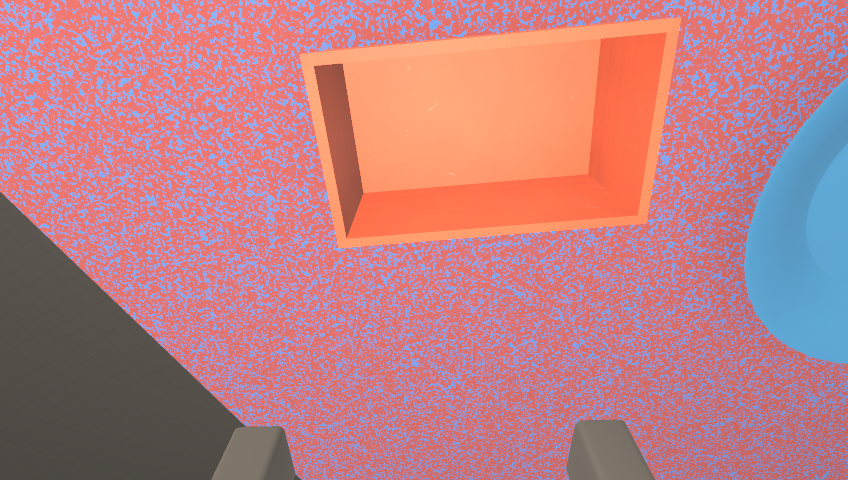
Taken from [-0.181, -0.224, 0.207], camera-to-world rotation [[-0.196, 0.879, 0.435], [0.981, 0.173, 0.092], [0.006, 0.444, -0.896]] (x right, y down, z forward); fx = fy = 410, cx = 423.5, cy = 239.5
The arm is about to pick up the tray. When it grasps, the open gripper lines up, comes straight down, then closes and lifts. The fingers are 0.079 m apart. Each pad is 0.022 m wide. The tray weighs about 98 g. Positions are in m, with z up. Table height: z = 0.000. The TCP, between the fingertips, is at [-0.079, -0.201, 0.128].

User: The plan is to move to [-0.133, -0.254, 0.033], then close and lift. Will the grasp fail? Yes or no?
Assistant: No
